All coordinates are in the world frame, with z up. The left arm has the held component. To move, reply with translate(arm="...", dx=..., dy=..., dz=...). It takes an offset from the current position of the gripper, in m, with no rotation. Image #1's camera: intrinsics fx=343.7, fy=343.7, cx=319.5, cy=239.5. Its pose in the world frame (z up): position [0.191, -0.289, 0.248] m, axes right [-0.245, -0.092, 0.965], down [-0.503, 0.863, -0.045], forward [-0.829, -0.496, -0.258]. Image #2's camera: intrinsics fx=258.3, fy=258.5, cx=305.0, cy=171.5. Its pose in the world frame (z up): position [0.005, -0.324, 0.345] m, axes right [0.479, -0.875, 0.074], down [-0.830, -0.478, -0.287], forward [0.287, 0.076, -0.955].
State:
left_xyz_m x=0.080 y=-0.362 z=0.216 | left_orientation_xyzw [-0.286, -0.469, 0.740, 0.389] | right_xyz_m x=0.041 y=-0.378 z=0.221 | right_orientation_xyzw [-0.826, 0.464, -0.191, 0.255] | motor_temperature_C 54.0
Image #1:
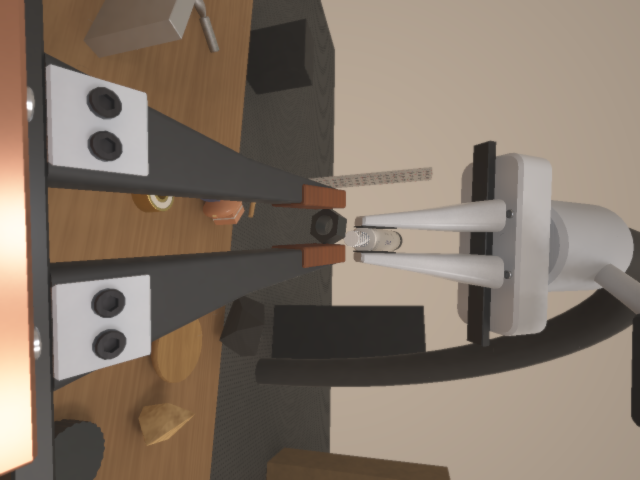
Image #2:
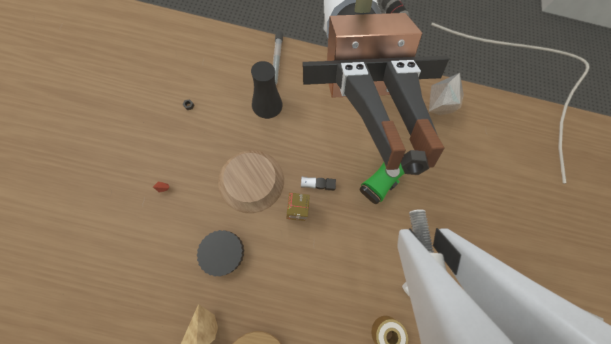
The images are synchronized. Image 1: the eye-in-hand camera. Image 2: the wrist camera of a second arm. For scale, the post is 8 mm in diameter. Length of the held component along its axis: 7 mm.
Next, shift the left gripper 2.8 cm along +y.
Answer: translate(arm="left", dx=0.000, dy=0.028, dz=0.000)
